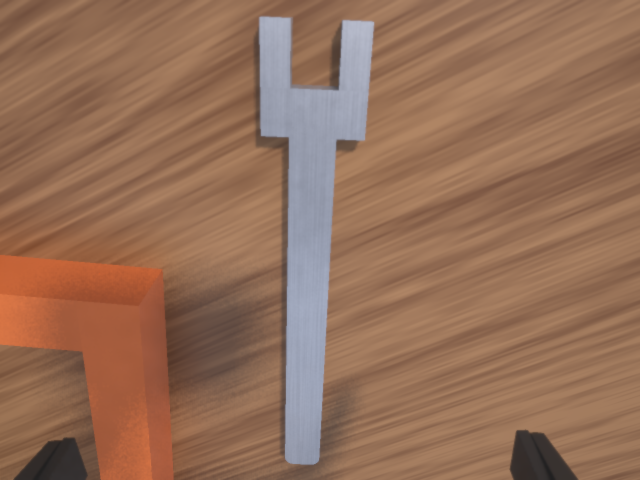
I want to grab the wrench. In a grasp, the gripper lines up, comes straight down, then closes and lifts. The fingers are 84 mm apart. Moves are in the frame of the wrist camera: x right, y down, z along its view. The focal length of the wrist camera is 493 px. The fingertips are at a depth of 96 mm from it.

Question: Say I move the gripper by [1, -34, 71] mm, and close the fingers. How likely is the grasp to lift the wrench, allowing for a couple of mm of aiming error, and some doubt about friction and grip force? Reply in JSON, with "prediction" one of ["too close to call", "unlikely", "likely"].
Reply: {"prediction": "likely"}

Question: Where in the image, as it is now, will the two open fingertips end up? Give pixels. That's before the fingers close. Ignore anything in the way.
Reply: [186, 265] and [433, 258]

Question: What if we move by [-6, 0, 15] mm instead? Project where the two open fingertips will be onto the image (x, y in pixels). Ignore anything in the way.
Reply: [86, 427] and [458, 420]

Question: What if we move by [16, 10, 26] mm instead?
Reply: [196, 449] and [536, 444]

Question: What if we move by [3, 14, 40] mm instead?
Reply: [163, 442] and [467, 438]

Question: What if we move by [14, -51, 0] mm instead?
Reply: [152, 196] and [583, 181]

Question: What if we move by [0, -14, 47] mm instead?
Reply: [159, 337] and [448, 330]

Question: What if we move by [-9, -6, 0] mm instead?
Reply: [39, 423] and [467, 416]
